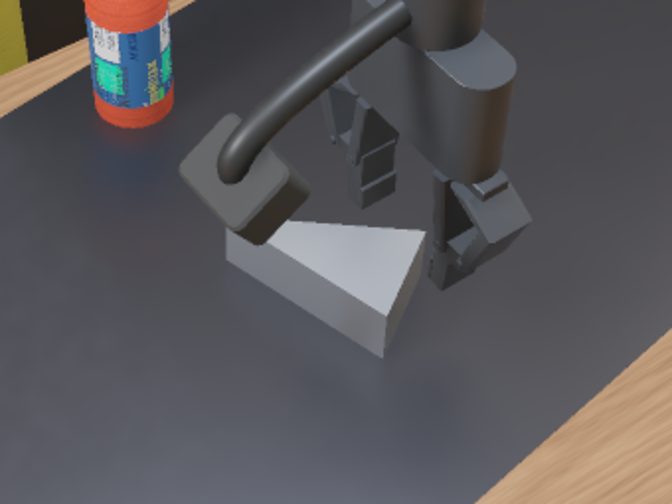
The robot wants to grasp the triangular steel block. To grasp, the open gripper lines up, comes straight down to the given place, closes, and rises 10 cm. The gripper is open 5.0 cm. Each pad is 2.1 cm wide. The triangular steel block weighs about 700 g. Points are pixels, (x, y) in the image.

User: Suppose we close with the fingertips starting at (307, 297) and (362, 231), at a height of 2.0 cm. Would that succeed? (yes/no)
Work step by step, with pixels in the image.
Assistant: Way in: clear.
The fingers overlap it by 1.3 cm from their tips.
Width at the pads: 4.0 cm
Once gripped, the pads press on it about 15° from head-on.
Weight: about 700 g
Center of mass: (344, 275), 0.6 cm horizontally from the middle of where it's gripped
The pads can hold that.
Answer: yes
